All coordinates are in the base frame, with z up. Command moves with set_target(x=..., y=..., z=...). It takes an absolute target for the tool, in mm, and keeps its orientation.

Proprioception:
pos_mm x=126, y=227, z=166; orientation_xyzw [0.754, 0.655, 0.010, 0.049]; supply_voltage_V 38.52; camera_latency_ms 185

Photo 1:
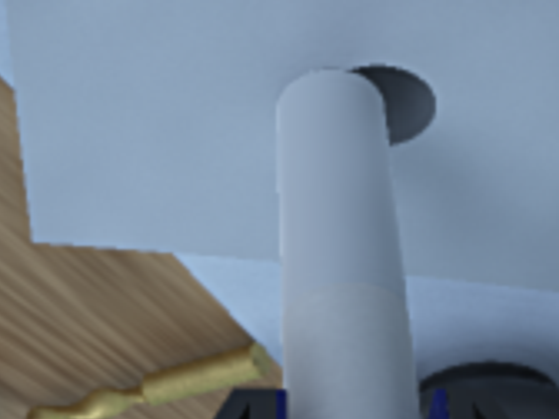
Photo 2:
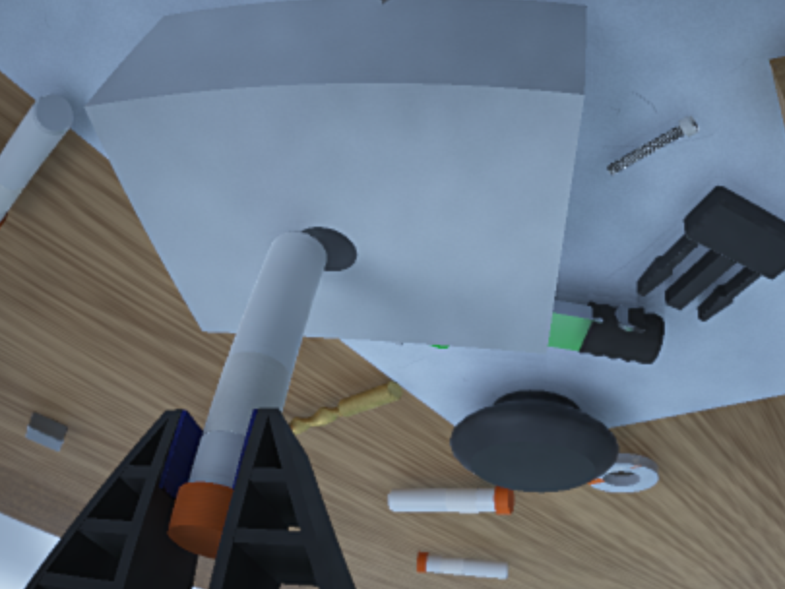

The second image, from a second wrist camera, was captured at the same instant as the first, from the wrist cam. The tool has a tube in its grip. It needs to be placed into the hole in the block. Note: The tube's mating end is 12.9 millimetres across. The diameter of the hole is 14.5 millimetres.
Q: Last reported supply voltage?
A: 38.52 V

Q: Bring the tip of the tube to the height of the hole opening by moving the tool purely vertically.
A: set_target(x=126, y=227, z=165)
